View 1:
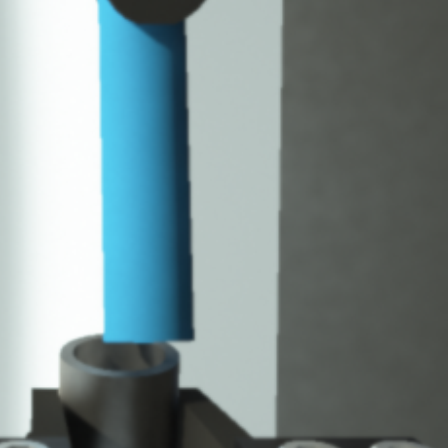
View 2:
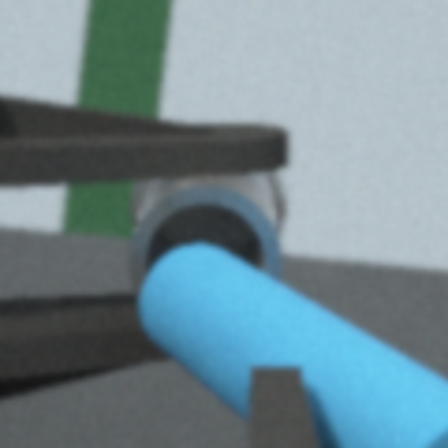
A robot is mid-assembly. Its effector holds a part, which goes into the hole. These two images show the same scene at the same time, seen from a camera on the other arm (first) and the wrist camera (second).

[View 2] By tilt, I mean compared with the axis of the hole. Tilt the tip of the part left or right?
Right
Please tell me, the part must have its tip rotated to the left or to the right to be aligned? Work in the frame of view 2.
To the right.
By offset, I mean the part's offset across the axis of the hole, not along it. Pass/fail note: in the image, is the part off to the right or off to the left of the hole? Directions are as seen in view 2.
Off to the left
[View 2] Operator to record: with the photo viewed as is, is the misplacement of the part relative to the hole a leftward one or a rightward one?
Leftward
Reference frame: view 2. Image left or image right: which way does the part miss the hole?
Image left
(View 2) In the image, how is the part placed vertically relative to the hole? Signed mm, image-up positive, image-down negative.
-3.5 mm
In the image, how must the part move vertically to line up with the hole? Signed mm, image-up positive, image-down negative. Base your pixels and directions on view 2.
+3.5 mm
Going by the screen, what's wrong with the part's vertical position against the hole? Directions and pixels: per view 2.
It's low
